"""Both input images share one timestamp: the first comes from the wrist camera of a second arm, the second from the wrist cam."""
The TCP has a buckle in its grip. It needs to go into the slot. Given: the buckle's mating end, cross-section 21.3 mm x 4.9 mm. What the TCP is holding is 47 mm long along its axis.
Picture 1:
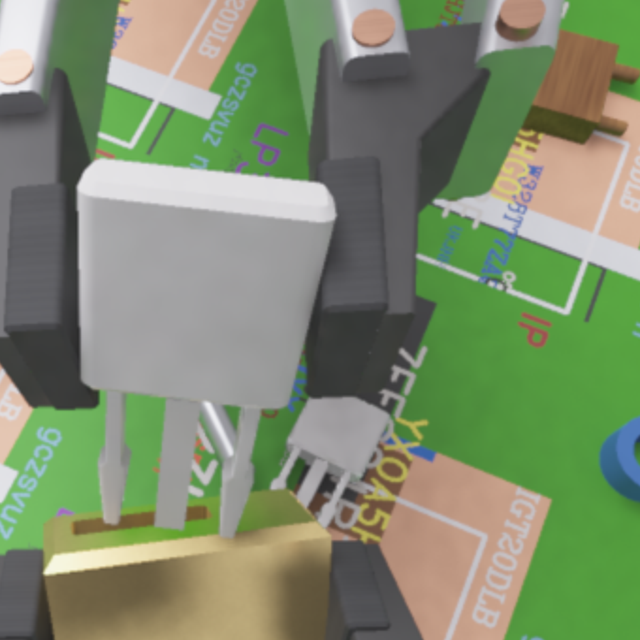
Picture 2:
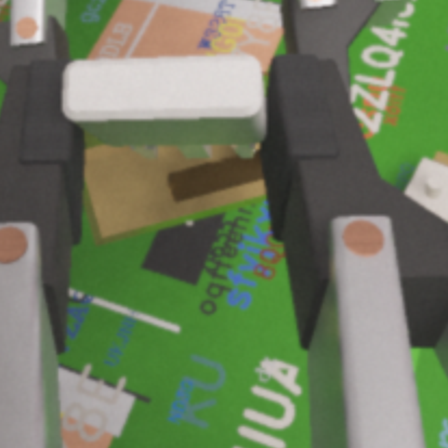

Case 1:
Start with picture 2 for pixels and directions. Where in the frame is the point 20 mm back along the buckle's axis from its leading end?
(185, 125)
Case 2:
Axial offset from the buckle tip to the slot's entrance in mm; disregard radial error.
2.6 mm
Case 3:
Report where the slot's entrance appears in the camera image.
(227, 173)
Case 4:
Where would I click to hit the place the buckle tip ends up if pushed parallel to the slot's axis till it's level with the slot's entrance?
(198, 142)
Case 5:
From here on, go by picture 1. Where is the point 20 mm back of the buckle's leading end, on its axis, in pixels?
(183, 407)
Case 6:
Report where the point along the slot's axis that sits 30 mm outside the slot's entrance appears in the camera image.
(122, 321)
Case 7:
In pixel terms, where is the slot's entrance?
(140, 519)
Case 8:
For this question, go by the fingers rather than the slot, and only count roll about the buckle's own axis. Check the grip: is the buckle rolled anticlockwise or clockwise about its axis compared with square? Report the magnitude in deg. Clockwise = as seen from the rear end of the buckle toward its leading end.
2° clockwise
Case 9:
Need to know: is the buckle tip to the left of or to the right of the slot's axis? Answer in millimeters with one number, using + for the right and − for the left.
+4.5
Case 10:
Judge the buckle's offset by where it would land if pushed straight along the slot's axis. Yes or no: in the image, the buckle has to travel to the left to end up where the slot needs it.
Yes
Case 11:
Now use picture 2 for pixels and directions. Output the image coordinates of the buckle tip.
(199, 145)
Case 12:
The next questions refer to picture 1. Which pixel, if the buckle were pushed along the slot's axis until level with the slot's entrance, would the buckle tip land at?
(171, 534)
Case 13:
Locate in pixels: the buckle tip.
(170, 519)
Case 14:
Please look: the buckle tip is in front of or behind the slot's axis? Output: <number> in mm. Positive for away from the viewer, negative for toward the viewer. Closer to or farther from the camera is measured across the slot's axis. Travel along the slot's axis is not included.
-6.5
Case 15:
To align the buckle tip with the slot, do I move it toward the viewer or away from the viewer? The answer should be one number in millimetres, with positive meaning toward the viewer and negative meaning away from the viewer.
-6.5
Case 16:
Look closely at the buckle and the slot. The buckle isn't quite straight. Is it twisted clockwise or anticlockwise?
clockwise
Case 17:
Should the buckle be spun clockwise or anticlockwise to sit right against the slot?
anticlockwise
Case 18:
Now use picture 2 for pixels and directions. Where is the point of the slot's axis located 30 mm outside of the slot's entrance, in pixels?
(248, 218)
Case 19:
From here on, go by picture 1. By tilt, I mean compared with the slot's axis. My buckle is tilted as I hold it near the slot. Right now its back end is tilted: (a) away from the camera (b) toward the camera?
b
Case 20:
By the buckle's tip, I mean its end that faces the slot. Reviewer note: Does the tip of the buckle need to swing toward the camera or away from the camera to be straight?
The tip needs to swing 21° toward the camera.
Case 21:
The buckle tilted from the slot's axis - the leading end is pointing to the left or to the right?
left
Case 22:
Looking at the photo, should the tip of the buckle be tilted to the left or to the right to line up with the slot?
To the right.
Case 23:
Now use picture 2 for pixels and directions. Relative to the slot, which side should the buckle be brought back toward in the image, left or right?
Right
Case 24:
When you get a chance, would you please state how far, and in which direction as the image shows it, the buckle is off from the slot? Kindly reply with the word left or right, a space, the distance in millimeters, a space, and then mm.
left 5.4 mm
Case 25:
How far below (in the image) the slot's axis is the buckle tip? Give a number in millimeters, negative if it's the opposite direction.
-5.7
